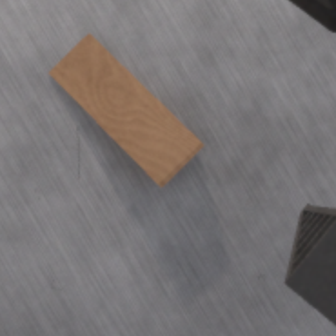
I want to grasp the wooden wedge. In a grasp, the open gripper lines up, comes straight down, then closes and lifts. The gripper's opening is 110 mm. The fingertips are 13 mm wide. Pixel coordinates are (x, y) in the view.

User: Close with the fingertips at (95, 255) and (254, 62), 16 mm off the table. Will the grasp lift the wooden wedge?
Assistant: Yes
